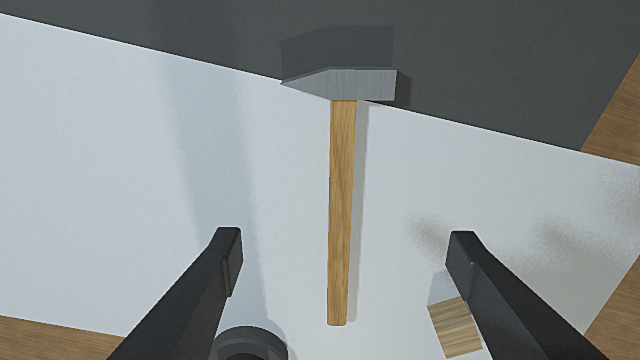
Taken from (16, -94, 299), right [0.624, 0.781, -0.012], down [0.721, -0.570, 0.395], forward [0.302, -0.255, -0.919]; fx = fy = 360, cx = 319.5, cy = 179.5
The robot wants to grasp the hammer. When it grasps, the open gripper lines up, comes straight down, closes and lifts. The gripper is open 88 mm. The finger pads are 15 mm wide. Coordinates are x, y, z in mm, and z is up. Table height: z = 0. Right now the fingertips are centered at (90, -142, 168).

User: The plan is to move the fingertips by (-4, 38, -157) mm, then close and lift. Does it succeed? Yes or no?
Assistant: Yes

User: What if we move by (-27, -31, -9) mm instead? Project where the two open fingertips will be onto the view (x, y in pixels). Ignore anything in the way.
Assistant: (156, 230) and (350, 233)

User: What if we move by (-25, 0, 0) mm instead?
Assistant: (200, 205) and (416, 208)
